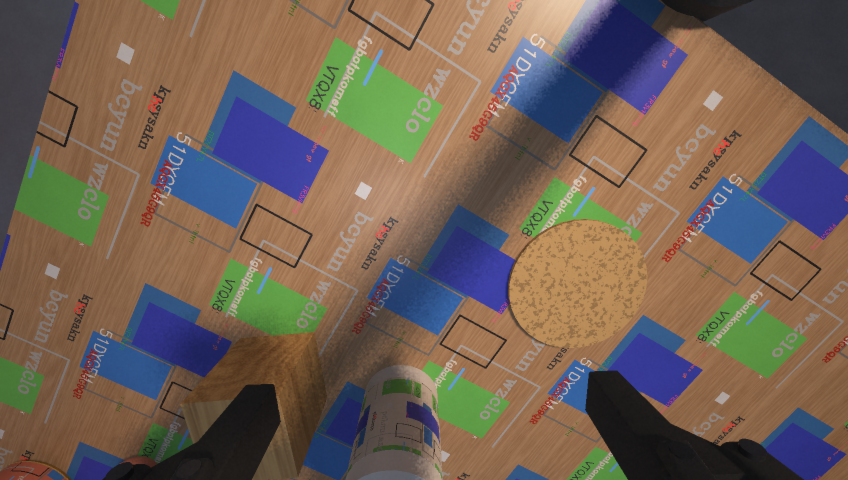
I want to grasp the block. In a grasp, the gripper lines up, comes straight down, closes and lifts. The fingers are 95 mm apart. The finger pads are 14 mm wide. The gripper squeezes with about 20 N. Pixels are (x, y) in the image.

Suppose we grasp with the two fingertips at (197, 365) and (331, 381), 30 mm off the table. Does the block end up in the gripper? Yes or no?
Yes
